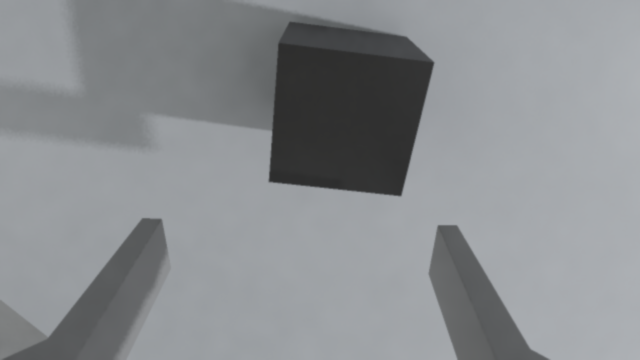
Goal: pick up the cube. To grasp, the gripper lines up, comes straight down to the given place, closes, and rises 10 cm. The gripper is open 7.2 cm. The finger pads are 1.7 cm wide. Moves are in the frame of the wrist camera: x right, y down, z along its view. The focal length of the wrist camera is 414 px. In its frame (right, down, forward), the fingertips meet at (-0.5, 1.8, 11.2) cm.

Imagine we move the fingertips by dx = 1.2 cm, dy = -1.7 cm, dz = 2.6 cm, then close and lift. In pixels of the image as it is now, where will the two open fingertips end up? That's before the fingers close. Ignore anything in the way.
(231, 181) and (446, 186)

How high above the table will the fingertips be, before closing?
2.6 cm

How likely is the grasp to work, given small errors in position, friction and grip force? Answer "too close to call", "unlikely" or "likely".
too close to call

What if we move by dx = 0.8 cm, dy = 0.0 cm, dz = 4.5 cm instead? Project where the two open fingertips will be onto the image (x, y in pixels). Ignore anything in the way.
(232, 225) and (422, 229)

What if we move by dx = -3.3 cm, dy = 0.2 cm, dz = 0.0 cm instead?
(43, 252) and (309, 258)
